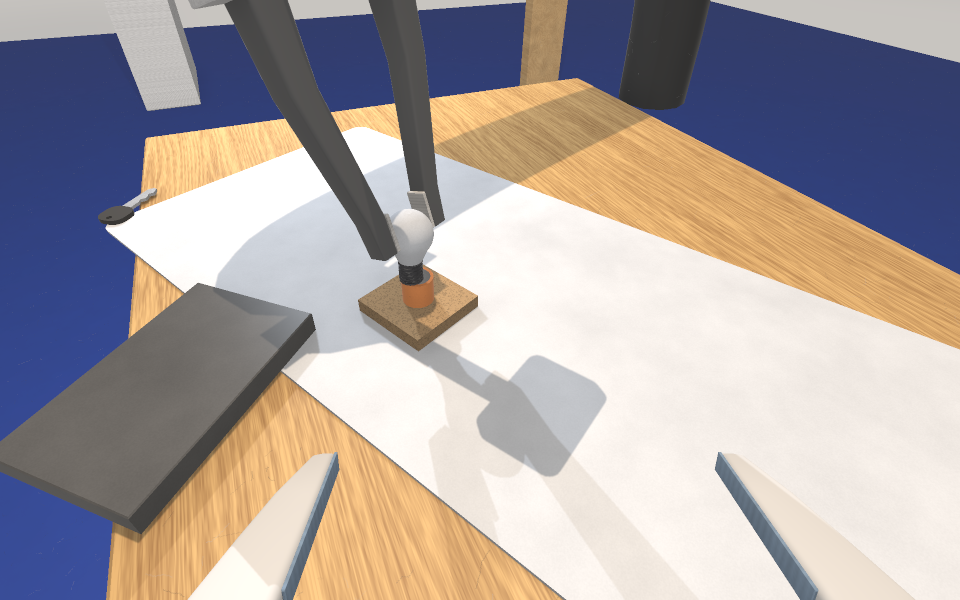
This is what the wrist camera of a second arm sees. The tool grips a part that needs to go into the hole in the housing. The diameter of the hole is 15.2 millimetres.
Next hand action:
Shift the part 3.4 mm to the right and 2.5 mm further from the camera. Then guide it straight in.
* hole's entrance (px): [417, 276]
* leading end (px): [411, 278]
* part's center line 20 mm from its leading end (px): [409, 249]
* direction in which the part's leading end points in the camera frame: [-0.04, 0.79, 0.61]
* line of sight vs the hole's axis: 52°
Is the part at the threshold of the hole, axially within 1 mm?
yes
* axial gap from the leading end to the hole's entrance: 0.4 mm
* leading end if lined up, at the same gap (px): [417, 275]
